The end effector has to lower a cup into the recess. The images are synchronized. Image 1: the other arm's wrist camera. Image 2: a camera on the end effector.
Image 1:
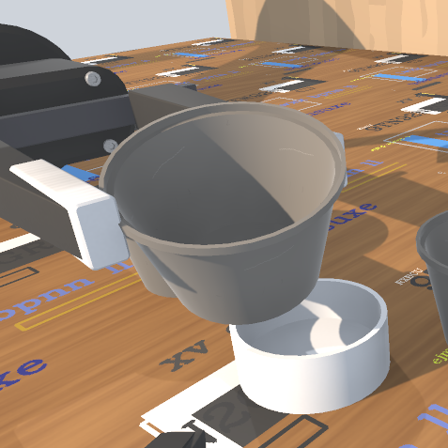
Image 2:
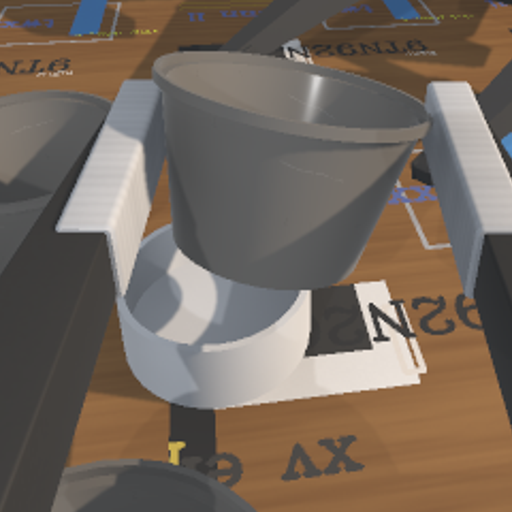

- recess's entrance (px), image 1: (309, 314)
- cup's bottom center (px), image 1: (248, 269)
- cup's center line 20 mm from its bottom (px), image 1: (235, 209)
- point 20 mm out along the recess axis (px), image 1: (301, 248)
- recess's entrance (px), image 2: (214, 273)
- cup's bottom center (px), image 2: (265, 241)
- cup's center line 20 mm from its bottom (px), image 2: (284, 147)
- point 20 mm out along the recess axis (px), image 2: (209, 201)
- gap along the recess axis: 15.8 mm
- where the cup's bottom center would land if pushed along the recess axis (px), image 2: (267, 298)
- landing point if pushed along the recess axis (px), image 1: (256, 321)
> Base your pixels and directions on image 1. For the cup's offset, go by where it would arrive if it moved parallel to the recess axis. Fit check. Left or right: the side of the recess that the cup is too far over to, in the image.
Left
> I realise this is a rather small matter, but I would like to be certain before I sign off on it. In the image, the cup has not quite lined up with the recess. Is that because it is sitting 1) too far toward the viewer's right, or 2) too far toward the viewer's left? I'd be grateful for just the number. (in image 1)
2
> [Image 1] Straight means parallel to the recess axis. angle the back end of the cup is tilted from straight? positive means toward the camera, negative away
+19°
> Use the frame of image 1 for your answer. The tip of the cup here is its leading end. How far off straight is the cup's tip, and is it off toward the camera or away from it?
19°, away from the camera
